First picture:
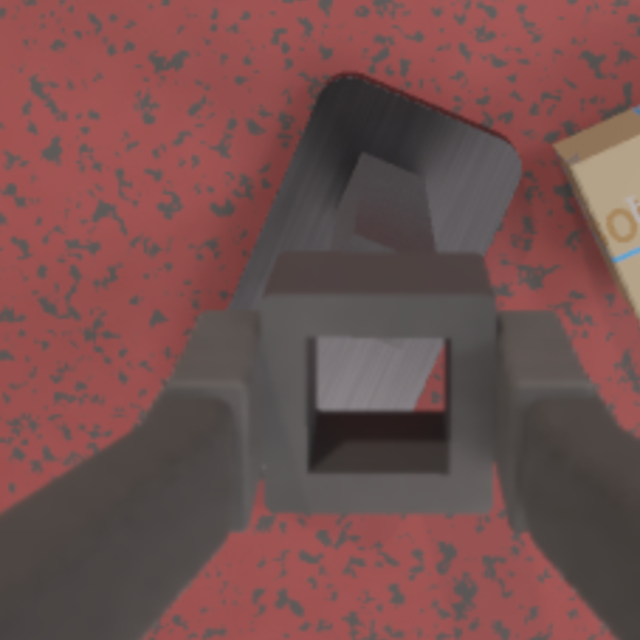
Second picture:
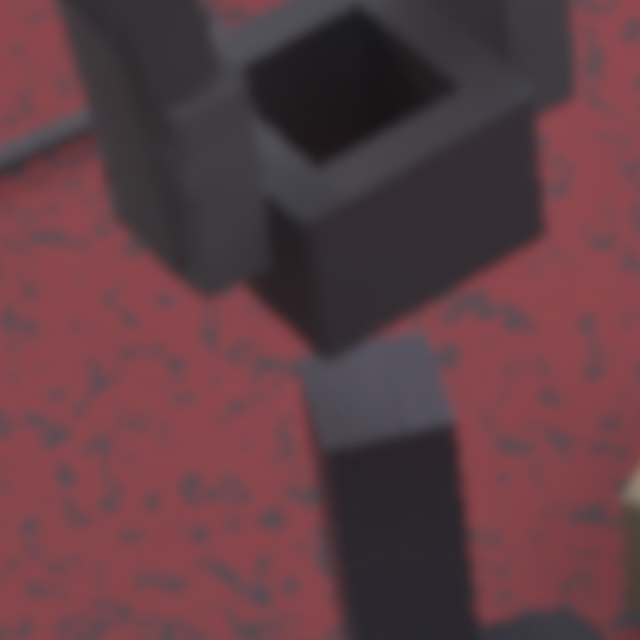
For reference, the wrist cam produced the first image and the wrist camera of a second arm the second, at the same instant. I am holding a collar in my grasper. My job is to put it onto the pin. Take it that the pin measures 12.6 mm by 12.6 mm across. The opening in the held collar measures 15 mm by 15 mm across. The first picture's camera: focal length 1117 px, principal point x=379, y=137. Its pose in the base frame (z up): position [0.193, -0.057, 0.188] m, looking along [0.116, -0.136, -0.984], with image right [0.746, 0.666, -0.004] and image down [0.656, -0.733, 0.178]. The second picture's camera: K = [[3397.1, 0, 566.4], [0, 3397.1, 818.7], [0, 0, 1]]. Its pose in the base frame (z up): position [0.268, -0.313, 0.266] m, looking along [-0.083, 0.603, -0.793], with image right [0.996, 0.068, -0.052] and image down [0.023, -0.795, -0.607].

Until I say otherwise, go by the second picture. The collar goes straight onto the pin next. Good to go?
Not yet. Turn the collar 23 degrees clockwise, as seen from its rear end. Then guide it straight on.
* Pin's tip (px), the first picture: x=378, y=292
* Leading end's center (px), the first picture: x=380, y=350
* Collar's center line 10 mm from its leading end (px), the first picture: x=379, y=383
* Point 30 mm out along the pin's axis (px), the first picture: x=376, y=378
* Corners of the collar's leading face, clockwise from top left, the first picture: x=276, y=250, x=484, y=251, x=481, y=446, x=279, y=445
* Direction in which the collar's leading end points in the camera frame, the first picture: [0.01, -0.17, 0.98]
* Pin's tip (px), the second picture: x=375, y=388
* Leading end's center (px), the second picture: x=359, y=228
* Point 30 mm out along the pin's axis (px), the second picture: x=341, y=140
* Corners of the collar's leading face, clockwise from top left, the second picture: x=169, y=220, x=389, y=97, x=552, y=235, x=327, y=367
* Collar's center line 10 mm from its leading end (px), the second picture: x=346, y=141
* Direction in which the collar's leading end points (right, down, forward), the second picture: [0.06, 0.60, 0.80]
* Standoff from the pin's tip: 20.1 mm
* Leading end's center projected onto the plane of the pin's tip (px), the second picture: x=381, y=390
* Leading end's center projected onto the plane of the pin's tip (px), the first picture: x=381, y=296
